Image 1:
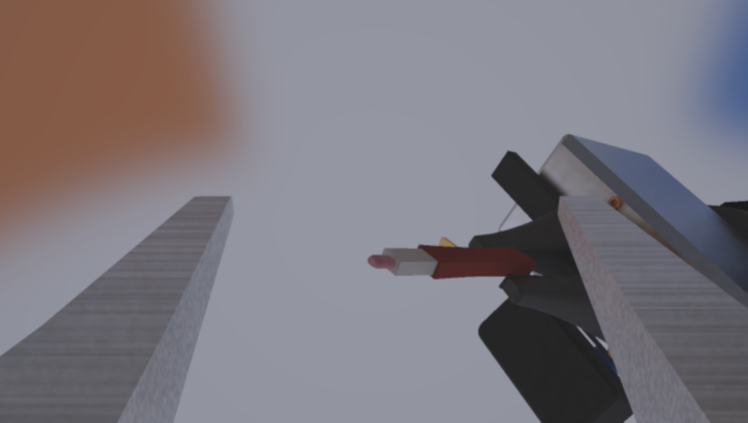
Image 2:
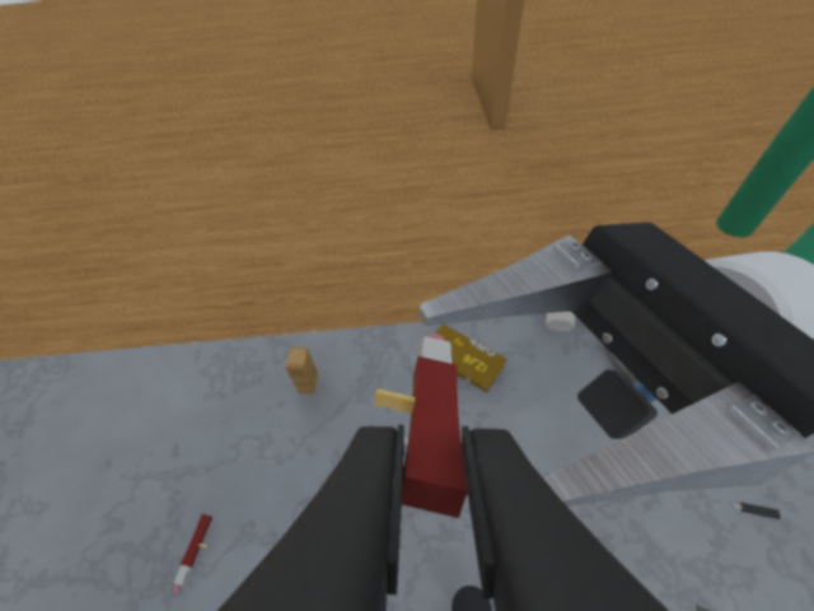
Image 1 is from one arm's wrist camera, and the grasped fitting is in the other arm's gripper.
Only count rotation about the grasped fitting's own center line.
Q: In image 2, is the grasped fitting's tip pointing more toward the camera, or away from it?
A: Away

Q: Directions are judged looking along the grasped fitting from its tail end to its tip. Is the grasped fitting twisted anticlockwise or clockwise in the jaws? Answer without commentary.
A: Clockwise
